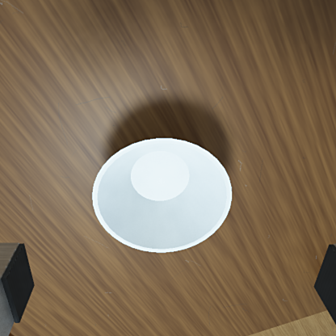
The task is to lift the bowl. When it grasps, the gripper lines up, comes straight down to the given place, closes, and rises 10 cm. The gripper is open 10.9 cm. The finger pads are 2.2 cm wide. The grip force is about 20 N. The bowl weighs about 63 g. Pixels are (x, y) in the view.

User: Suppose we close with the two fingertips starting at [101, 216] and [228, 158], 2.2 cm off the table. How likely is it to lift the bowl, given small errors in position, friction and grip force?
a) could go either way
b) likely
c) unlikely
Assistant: b
